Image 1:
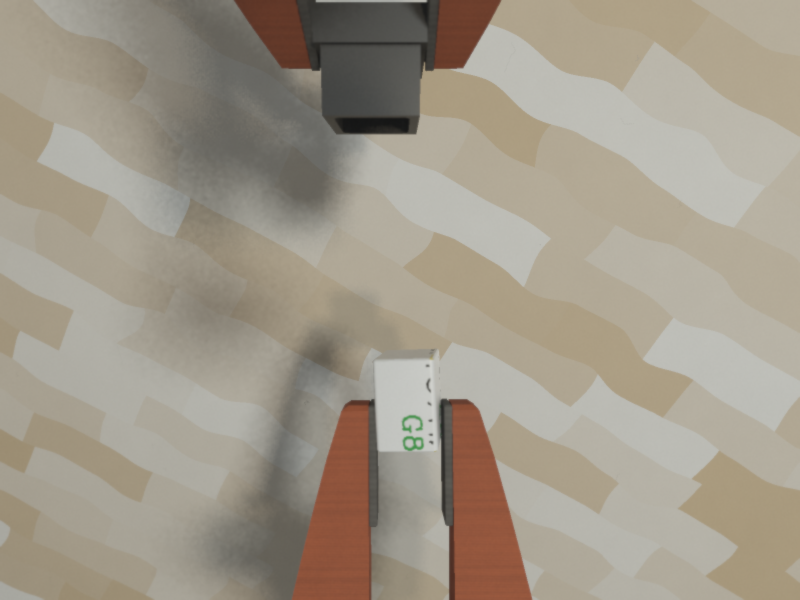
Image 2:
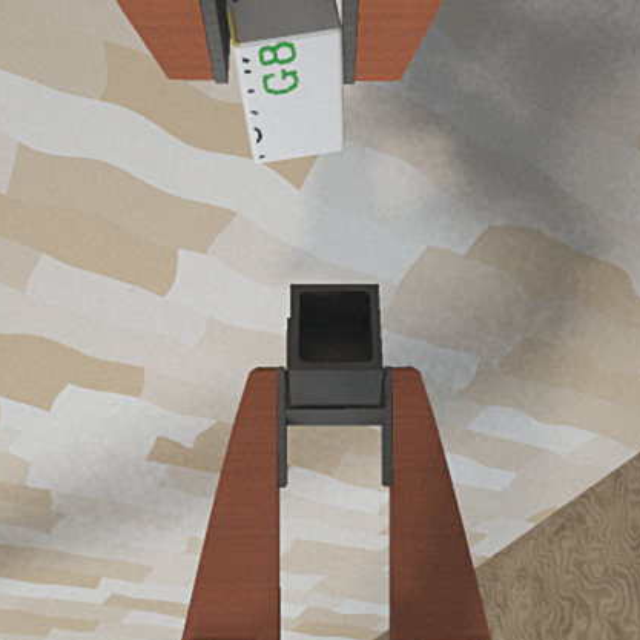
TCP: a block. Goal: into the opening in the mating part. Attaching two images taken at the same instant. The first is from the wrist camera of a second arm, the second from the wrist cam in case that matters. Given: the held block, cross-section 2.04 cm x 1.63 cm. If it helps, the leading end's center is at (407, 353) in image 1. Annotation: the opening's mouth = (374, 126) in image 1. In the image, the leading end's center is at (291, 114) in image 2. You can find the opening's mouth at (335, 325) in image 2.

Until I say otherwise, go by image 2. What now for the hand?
Tilt the block's tail end 3 degrees right and 8 degrees to the far side, pivoting on its leading end. Turn it 8 degrees clockwise, as seen from its tail end. Move the block 9.0 mm right. Then push it straight in.
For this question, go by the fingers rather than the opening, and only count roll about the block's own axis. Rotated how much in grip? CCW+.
+9°
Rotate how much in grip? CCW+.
-9°
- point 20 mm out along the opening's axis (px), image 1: (374, 203)
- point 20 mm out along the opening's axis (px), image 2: (336, 271)
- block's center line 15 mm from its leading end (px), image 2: (284, 43)
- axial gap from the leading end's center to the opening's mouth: 61.6 mm
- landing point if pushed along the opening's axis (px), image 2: (299, 327)
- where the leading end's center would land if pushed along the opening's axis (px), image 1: (408, 125)
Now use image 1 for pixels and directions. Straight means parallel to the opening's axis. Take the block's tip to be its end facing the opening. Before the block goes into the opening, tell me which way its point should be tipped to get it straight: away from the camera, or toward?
Toward
